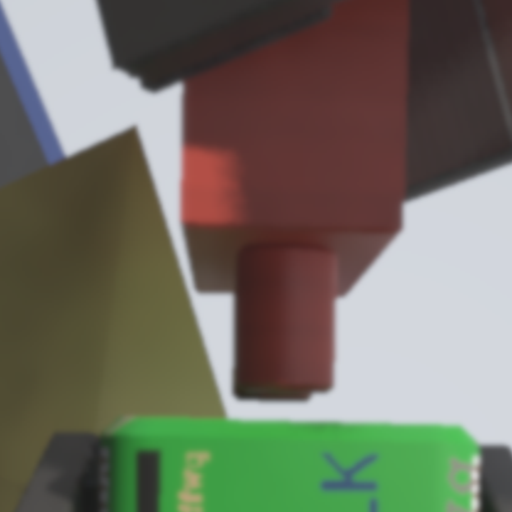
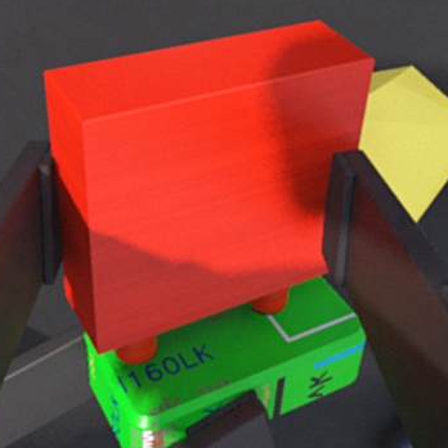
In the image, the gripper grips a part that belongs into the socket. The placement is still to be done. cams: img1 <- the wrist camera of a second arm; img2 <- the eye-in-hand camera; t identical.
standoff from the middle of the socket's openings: 2.5 mm
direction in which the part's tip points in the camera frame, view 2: [-0.07, 0.81, 0.58]
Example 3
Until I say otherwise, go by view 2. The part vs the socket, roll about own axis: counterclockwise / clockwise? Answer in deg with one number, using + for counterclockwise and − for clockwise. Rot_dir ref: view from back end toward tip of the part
0
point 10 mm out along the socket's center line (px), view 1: [255, 320]
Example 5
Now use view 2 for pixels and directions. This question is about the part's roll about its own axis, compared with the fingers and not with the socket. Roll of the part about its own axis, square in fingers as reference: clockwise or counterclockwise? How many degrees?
27° counterclockwise
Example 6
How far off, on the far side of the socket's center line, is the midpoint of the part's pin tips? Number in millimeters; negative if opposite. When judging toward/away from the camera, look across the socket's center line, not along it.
-2.6
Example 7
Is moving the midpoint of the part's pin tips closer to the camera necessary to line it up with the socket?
no
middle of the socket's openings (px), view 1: [253, 422]
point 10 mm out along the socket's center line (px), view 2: [205, 291]
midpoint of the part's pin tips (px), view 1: [277, 397]
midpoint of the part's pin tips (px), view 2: [204, 324]
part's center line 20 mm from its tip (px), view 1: [281, 191]
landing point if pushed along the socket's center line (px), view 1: [276, 422]
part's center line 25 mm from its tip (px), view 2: [208, 237]
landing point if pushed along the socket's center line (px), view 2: [203, 332]
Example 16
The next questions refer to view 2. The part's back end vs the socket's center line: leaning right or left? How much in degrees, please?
0°
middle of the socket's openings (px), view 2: [204, 323]
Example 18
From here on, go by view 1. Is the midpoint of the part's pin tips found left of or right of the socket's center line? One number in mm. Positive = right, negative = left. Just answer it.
2.3
